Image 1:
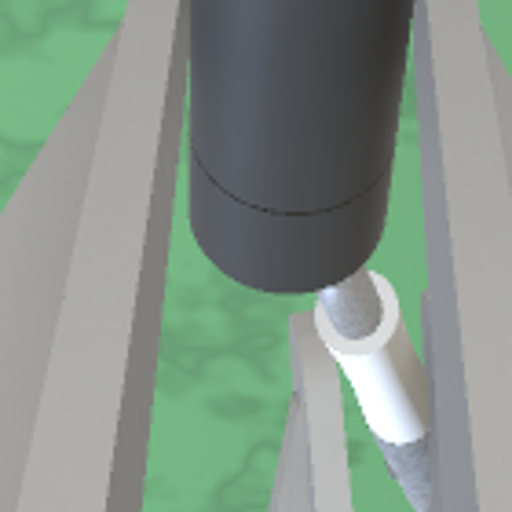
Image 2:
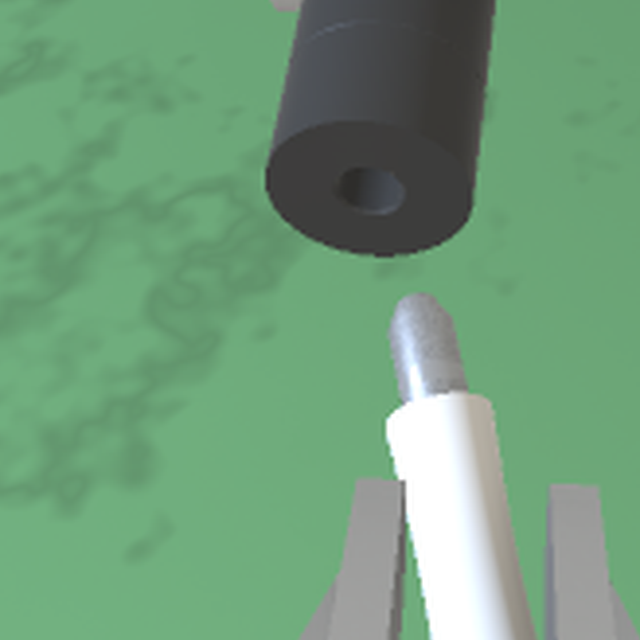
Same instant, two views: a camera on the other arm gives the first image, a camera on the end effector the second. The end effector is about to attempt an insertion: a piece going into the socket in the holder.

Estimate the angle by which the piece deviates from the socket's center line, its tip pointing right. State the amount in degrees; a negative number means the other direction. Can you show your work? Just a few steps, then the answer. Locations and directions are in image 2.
Tip at (415, 302)
20 mm back along its center line: (466, 551)
If it were straight, that would be at (384, 537)
The difference has a component of 84.4 px right
At about 14.42 px/mm, that's 84.4 / 14.42 = 5.9 mm
Its tail end leans asin(5.9 / 20) = 17° that way, so its tip points left
Answer: -17

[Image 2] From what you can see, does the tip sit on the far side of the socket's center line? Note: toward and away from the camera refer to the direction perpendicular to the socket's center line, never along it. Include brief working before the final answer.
Image 2: tip at (415, 302), socket at (369, 191)
Image 1: tip at (337, 272), socket at (287, 203)
Let g be the gap along the axis, d the offset away from image 2's camera, and s the offset to the right in image 2
s ≈ 4.8 mm
In image 2 it looks 7.8 mm out along the axis: 0.77 g + 0.63 d - 0.01 s = 7.8
In image 1 it looks 5.5 mm out along the axis: 0.57 g - 0.77 d - 0.28 s = 5.5
Solving: g = 10.9 mm, d = -0.8 mm
Answer: no

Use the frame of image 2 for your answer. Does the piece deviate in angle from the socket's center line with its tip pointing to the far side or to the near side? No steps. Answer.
near side

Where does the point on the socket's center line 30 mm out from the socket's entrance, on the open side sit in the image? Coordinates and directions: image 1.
(273, 394)

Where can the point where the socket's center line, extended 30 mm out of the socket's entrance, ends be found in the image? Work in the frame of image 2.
(315, 523)

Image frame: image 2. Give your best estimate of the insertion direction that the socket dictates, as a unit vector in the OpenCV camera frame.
[0.07, -0.75, 0.65]

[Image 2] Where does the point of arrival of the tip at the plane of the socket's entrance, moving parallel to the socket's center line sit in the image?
(430, 193)

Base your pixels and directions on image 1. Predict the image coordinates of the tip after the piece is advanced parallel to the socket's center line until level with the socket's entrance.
(345, 198)
